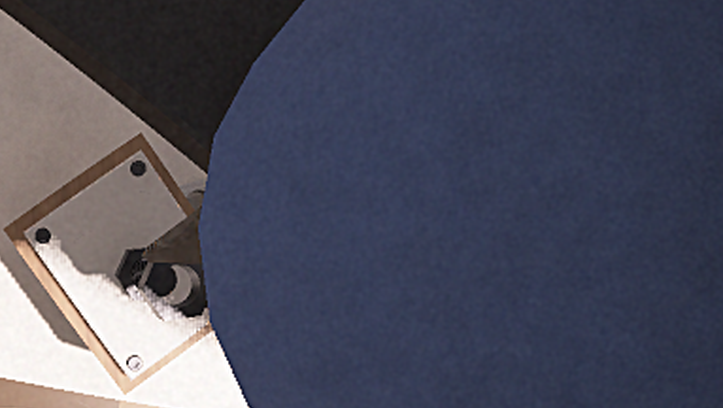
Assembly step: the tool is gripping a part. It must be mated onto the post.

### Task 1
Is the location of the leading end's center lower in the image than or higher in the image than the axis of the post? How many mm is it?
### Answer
0 mm

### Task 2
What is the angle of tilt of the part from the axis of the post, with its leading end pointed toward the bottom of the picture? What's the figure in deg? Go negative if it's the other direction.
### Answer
3
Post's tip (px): (160, 280)
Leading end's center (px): (172, 284)
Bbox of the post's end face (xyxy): [143, 262, 177, 297]
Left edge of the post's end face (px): (143, 280)
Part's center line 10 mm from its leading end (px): (179, 285)

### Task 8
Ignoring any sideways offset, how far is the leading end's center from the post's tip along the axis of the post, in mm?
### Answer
Unclear from nearly end-on: probably 13 to 35 mm. A side view would help.
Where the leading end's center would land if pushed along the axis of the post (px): (160, 280)
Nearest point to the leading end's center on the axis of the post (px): (171, 284)
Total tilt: 4°
